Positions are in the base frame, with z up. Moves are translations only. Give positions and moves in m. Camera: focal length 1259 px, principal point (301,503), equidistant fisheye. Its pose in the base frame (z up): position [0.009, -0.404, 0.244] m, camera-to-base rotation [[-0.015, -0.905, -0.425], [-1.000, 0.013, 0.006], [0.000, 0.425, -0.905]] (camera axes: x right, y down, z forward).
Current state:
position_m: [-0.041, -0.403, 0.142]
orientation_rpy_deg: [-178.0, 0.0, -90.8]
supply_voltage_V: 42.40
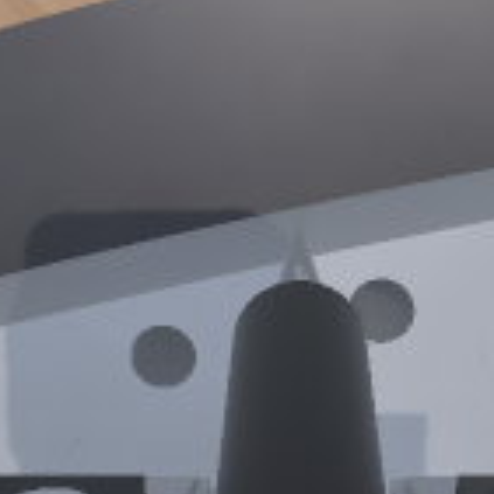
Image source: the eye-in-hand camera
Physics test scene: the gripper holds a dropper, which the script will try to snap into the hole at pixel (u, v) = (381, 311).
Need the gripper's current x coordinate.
-0.041 m
